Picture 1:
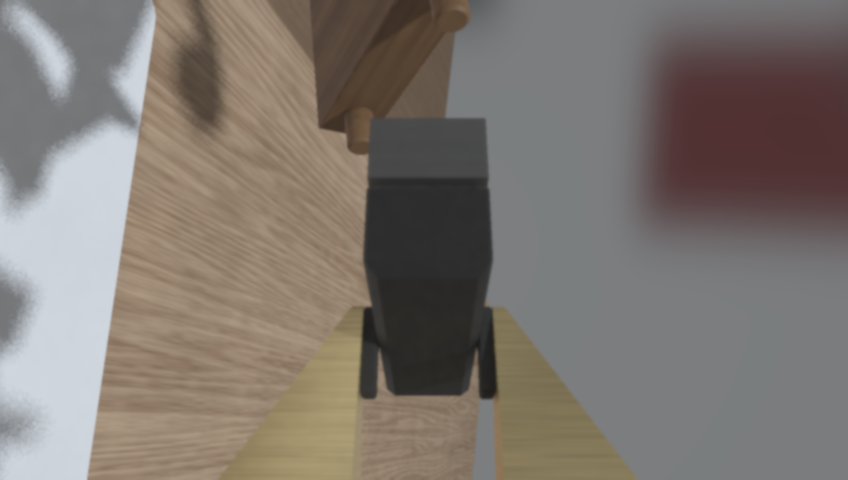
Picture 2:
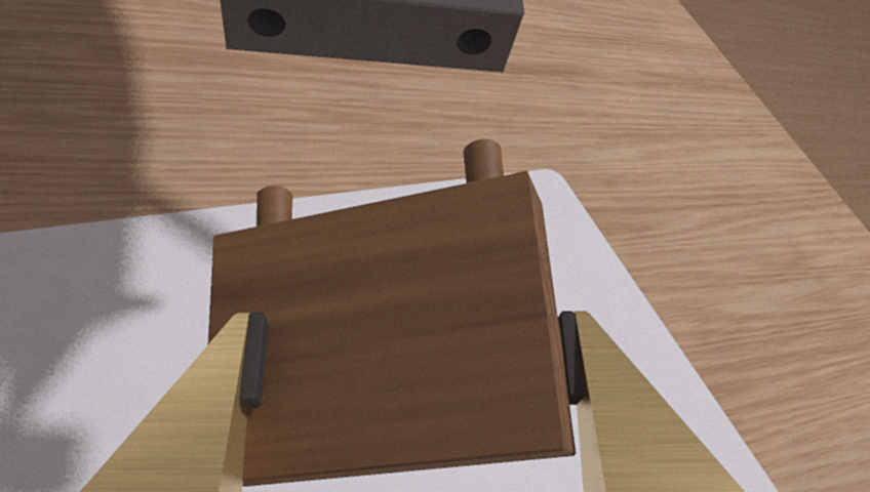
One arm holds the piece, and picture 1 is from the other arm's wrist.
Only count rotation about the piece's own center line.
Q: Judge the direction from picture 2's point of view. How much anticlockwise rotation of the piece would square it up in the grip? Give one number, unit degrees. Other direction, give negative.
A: -20
